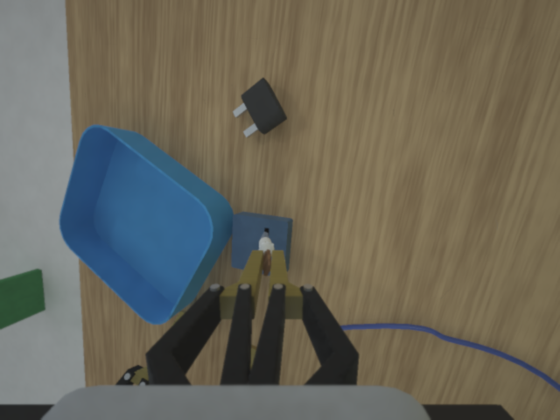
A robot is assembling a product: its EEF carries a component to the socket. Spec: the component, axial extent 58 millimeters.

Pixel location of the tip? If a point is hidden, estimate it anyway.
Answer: (264, 235)

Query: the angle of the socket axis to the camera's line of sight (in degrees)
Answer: 26.3 deg

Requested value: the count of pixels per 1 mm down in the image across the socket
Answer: 1.0

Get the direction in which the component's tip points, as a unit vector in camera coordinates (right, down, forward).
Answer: [-0.11, -0.31, 0.94]

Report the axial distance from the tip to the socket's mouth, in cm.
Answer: 0.8 cm

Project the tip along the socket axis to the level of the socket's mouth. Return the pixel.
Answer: (267, 233)

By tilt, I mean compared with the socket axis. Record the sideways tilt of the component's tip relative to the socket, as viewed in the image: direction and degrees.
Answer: Left, 24.5°

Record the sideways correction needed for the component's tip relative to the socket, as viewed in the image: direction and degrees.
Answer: Right, 24.5°

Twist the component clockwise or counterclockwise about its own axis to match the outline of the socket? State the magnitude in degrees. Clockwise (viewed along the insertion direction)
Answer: Unclear from this view: probably between 3.0 deg counterclockwise and 37.0 deg counterclockwise. I'd look again from closer, or from another side.

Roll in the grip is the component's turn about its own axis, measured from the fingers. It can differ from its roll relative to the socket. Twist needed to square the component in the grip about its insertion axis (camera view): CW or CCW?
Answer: CCW

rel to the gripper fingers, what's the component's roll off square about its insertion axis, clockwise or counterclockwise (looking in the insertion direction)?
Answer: clockwise

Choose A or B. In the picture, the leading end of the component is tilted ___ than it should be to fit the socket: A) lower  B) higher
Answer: B
